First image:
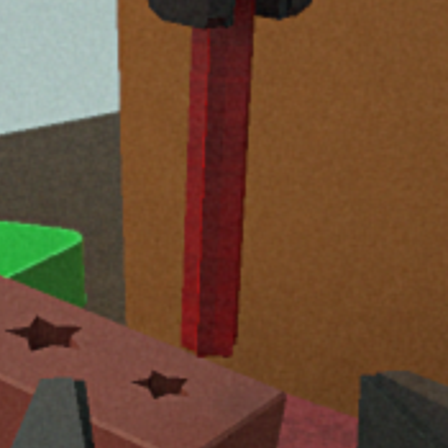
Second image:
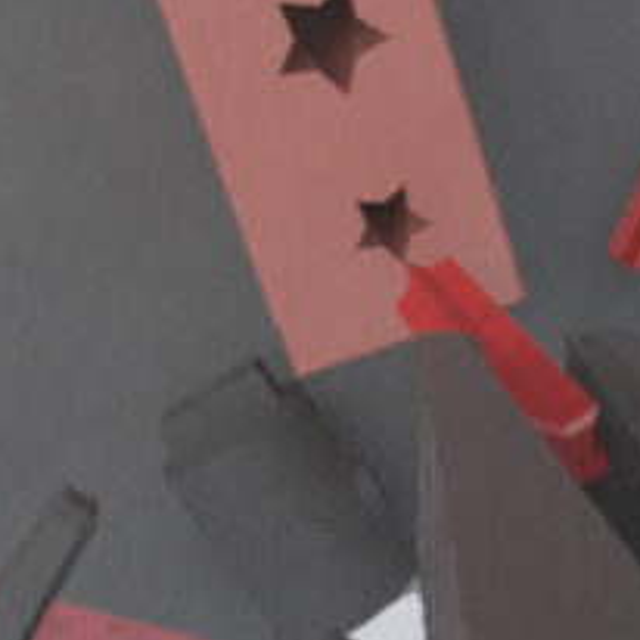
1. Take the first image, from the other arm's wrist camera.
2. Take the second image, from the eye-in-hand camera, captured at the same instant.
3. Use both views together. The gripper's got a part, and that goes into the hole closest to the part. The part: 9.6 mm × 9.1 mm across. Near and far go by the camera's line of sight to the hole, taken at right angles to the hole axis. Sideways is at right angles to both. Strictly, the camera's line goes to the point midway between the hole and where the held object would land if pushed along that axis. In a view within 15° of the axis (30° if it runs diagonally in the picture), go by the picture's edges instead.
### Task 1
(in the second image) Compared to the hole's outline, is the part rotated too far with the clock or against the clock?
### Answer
with
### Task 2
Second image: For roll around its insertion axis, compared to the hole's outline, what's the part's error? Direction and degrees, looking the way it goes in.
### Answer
Clockwise 13°
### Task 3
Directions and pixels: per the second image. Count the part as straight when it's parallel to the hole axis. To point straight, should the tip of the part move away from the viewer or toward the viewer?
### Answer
toward
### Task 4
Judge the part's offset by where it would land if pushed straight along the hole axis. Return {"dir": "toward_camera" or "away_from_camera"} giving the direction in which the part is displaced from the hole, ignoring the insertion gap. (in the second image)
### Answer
{"dir": "away_from_camera"}
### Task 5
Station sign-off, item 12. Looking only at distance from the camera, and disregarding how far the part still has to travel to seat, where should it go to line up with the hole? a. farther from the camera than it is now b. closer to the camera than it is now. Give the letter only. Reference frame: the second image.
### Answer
b
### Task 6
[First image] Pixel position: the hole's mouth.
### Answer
(163, 385)
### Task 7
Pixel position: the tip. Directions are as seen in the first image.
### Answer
(210, 351)
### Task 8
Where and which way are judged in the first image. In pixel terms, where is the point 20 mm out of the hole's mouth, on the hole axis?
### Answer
(177, 277)
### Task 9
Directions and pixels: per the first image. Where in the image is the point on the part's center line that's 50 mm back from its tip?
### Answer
(224, 38)
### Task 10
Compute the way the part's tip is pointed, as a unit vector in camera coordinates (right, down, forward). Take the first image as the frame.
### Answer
[0.00, 0.93, 0.37]
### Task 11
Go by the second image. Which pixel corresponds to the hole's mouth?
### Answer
(390, 224)
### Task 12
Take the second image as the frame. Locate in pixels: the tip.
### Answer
(429, 288)
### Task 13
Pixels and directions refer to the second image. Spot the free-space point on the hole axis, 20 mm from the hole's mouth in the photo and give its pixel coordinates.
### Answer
(413, 272)
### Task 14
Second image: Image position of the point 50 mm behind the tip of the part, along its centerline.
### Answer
(507, 385)
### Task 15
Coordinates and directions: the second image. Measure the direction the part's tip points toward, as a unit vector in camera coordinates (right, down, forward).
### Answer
[-0.08, -0.21, 0.97]
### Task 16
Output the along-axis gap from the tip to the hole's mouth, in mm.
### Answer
8.5 mm
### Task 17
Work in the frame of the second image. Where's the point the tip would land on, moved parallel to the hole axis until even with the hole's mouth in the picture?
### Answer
(419, 268)
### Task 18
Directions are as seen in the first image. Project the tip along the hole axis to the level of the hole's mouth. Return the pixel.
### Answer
(203, 396)
